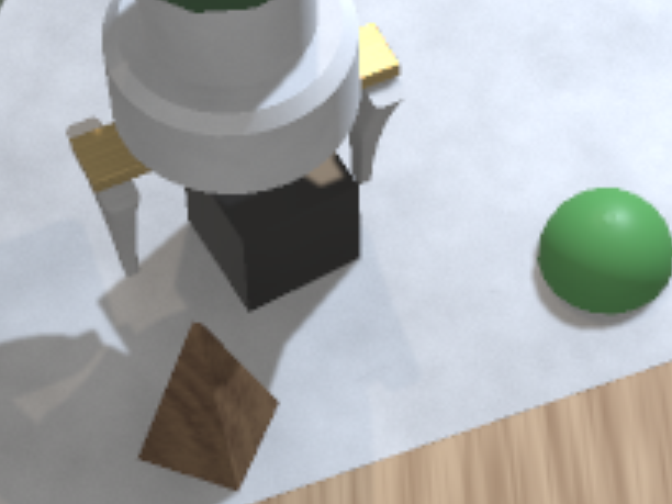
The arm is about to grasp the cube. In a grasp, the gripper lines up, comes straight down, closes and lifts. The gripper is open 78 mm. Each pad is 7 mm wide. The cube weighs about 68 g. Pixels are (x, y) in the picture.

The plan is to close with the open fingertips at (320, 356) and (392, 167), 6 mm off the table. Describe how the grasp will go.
It slips out as the fingers close.
